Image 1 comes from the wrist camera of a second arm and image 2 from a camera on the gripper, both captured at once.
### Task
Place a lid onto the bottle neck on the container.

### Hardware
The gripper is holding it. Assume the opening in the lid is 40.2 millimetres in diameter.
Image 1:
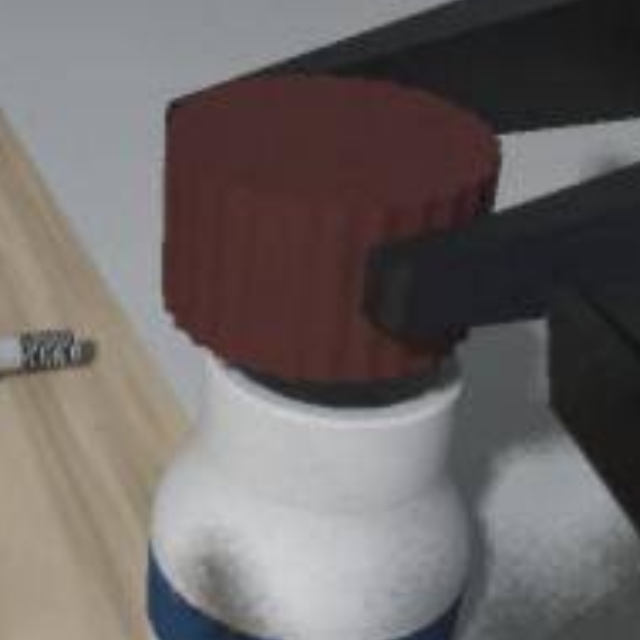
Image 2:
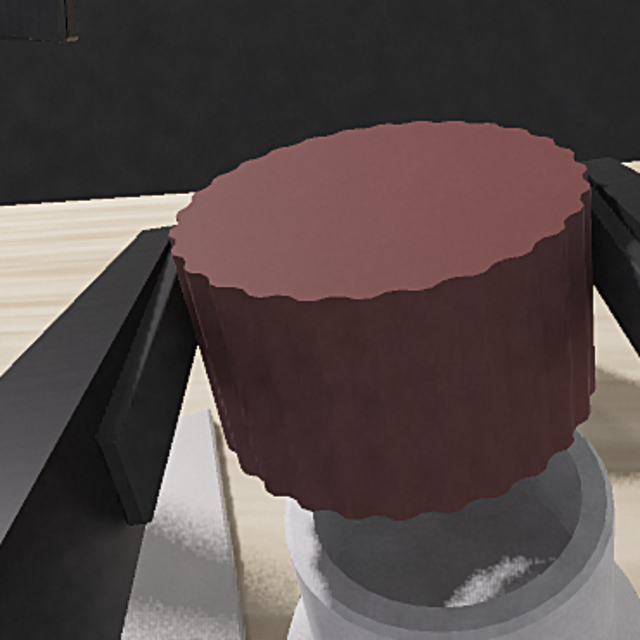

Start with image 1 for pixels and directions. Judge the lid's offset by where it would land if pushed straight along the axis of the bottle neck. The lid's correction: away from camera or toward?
Away from the camera.
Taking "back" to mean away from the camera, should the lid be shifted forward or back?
back
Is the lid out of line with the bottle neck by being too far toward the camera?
Yes
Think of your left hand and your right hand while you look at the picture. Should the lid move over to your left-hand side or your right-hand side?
It should move over to the right-hand side.
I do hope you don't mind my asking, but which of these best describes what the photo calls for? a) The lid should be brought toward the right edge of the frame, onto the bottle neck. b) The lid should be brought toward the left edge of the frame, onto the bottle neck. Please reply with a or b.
a
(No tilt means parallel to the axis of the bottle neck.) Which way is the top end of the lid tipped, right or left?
It's tipped left.
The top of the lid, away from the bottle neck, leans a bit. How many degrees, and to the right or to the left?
2° to the left
